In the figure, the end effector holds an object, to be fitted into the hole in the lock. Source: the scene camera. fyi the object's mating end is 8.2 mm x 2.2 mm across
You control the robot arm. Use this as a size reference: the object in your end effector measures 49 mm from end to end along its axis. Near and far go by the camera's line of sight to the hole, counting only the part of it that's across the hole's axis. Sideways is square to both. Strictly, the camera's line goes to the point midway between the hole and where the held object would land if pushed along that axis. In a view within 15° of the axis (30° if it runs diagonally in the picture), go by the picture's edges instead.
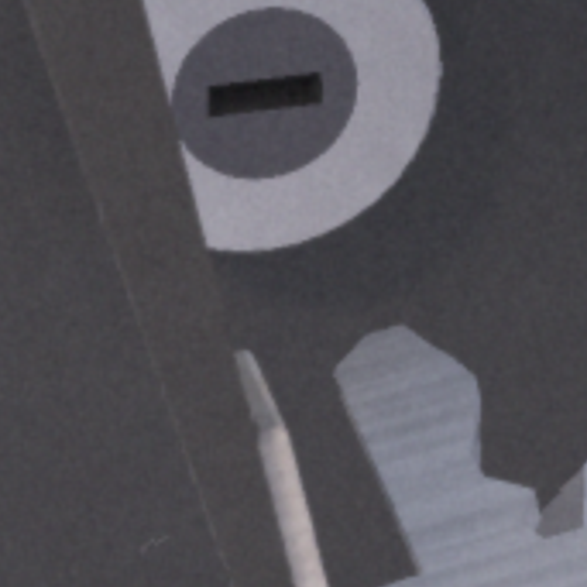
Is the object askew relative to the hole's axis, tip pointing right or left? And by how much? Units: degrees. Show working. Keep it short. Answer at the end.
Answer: Tip at (387, 343)
20 mm back along its center line: (464, 505)
If it were straight, that would be at (472, 504)
The difference has a component of 6.6 px left
At about 16.63 px/mm, that's 6.6 / 16.63 = 0.4 mm
Its rear end leans asin(0.4 / 20) = 1° that way, so its tip points right
Final answer: 1 deg right
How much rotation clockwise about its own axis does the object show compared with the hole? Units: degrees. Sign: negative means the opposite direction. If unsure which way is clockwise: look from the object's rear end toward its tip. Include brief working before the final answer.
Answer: Across its tip, its midline runs from (369, 348) to (405, 338)
Matched to the hole, that would run from (368, 345) to (405, 341)
So it's rolled about 11° counterclockwise
Final answer: -11
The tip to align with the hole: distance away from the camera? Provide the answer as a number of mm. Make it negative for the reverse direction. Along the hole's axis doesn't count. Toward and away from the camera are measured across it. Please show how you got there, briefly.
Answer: Tip at (387, 343), hole at (264, 94)
Gap along the axis ≈ 35.5 mm
Pushed straight in, it lands at (265, 112)
Its miss has a component of 16.7 px farther from the camera
Scale that way ≈ 11.68 px/mm
Offset = 16.7 / 11.68 = 1.4 mm
Final answer: -1.4
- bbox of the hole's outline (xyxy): [207, 71, 321, 117]
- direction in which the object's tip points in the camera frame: [-0.09, -0.48, 0.87]
